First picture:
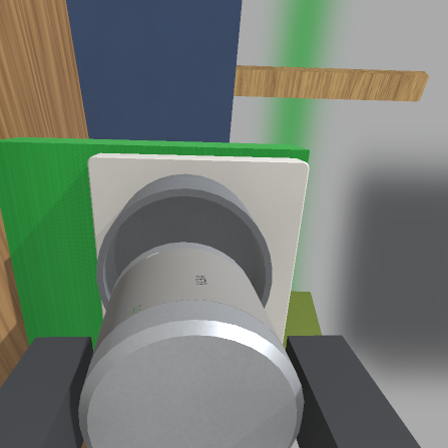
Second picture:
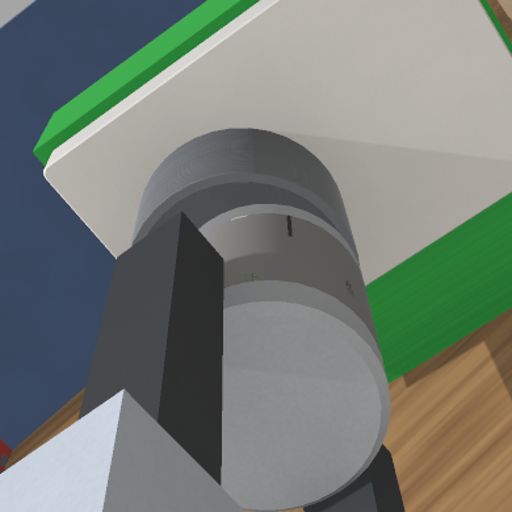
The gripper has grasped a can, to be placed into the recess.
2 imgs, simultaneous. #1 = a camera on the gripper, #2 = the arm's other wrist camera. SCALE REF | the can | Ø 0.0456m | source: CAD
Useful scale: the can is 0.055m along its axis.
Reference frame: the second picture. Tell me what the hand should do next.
Tilt the can's back end 2° farther from the camera, pivoting on its leading end. Move the can 5.3 mm left and 3.1 mm farther from the camera. Then slide it straight in.
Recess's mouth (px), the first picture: (184, 282)
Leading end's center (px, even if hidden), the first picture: (183, 313)
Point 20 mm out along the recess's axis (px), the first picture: (184, 306)
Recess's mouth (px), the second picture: (244, 284)
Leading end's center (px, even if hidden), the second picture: (266, 292)
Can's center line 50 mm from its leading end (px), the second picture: (269, 402)
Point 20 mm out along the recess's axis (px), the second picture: (245, 322)
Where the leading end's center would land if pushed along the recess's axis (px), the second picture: (265, 271)
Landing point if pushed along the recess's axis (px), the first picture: (183, 299)
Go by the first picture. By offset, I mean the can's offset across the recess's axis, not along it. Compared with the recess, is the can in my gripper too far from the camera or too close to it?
It's too far from the camera.
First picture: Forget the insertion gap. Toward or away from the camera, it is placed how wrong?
Too far away from the camera
